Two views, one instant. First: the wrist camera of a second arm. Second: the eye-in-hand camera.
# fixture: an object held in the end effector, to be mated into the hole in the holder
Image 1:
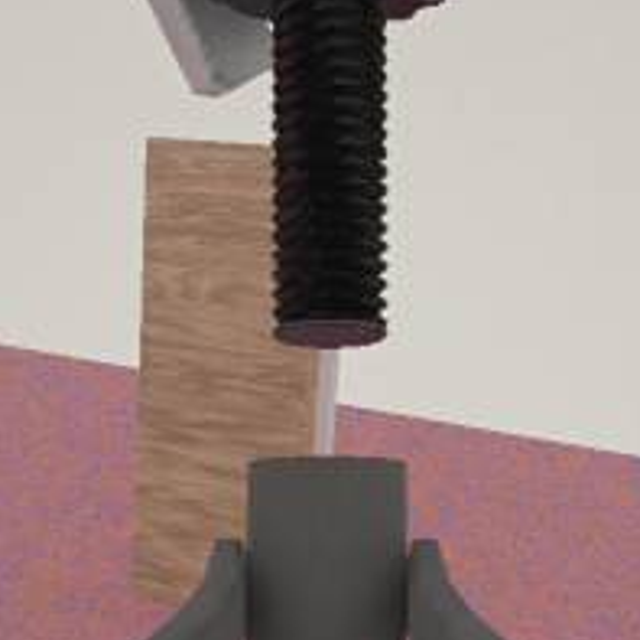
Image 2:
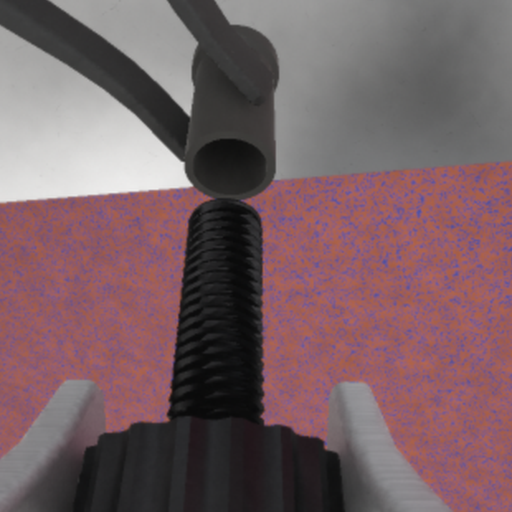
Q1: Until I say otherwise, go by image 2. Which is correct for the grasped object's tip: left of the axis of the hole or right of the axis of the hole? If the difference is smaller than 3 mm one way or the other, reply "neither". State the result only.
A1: neither
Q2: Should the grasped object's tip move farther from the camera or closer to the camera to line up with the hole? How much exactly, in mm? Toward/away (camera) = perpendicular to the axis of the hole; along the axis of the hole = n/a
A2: Closer, 0.4 mm
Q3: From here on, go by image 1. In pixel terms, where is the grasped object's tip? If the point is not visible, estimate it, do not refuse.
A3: (330, 338)
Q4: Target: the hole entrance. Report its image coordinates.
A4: (327, 464)
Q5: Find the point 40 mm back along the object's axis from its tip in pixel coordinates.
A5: (329, 44)
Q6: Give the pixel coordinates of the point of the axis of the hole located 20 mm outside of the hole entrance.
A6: (327, 314)
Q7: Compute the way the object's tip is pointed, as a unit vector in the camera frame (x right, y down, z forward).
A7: [0.00, 1.00, -0.05]
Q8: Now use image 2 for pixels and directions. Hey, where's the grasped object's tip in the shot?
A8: (225, 222)
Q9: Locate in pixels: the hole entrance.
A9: (229, 168)
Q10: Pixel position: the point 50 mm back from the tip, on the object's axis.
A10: (213, 463)
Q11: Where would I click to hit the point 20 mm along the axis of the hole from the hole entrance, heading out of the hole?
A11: (226, 232)
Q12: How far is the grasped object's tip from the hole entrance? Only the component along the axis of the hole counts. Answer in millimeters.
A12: 16.8 mm
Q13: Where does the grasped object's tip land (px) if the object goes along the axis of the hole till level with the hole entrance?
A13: (228, 169)
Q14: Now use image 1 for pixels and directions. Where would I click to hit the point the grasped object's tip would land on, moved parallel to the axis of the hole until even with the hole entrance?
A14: (330, 464)
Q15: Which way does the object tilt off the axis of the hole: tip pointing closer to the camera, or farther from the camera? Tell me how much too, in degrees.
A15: Closer, 0.2°
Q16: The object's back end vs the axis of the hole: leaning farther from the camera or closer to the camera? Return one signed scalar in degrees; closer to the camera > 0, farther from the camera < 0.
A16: -0.2
